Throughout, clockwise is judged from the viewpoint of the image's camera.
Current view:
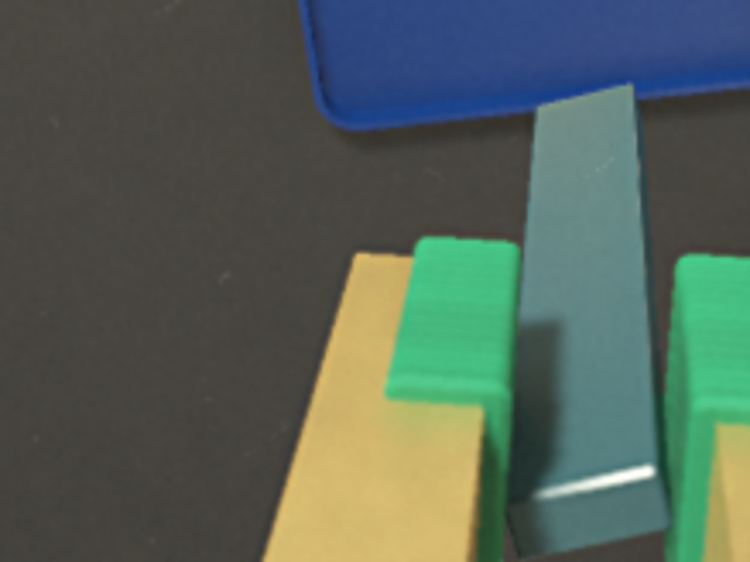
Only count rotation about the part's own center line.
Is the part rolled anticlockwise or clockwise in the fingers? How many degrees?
18.3° anticlockwise

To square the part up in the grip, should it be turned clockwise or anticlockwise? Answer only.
clockwise
